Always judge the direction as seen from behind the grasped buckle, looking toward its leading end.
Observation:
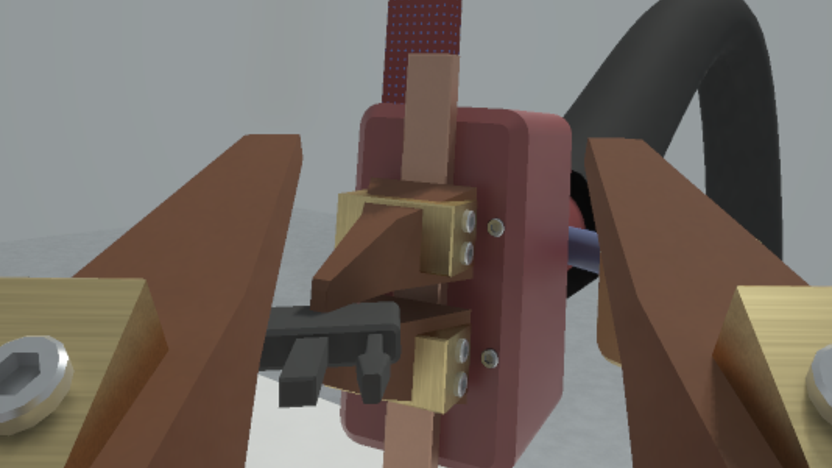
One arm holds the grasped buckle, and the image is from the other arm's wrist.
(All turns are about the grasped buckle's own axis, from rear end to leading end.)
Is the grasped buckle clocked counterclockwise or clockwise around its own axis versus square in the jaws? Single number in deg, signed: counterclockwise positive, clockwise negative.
-5
